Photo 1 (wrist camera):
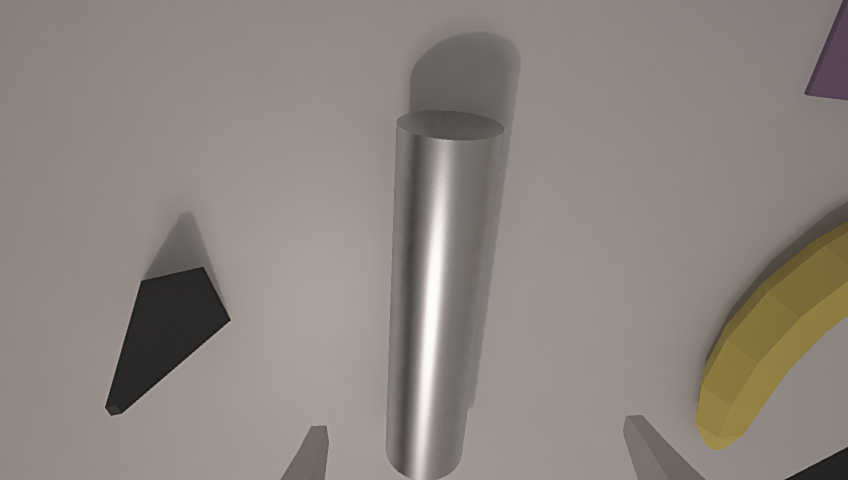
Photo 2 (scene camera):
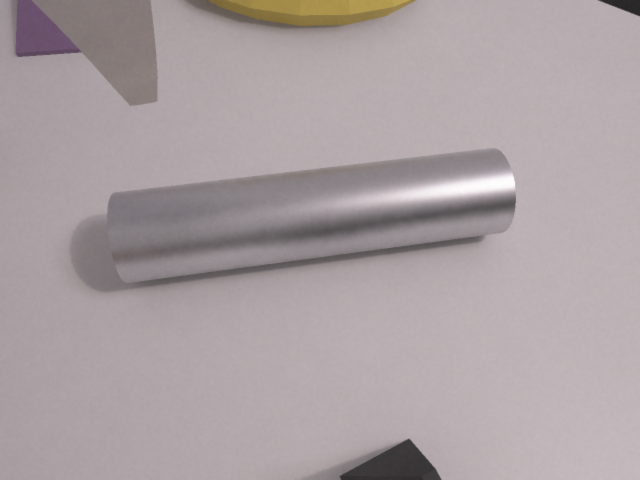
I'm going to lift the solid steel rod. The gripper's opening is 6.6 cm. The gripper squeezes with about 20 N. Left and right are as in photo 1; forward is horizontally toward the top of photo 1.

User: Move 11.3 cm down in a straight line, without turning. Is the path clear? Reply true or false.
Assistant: true
